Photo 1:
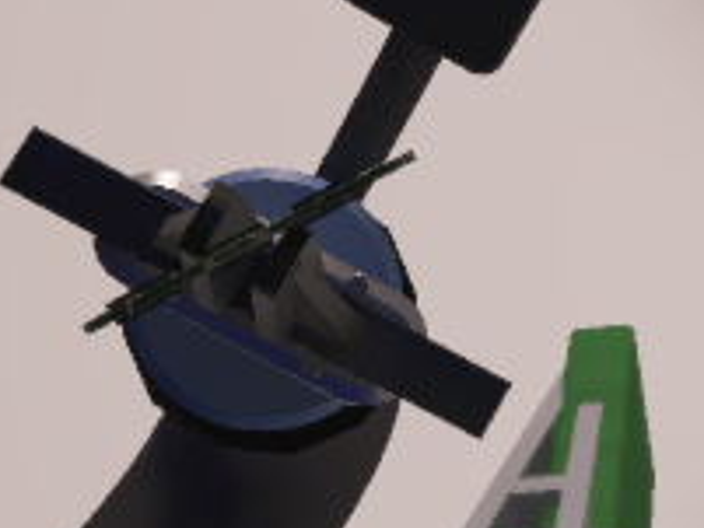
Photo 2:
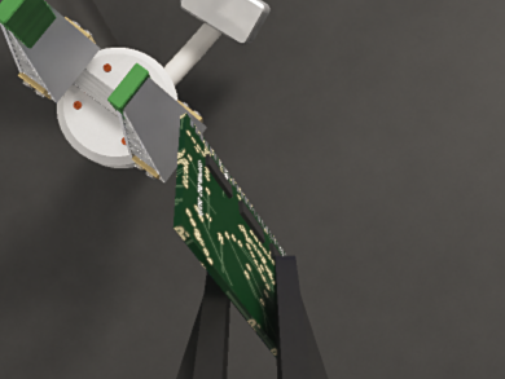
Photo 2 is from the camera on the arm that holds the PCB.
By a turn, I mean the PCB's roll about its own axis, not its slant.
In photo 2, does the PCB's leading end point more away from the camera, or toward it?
Away

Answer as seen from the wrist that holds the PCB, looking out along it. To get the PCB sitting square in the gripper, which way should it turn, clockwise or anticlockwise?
Clockwise

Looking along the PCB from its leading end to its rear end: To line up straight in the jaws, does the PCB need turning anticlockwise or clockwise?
Anticlockwise

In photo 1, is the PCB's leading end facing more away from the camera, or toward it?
Toward
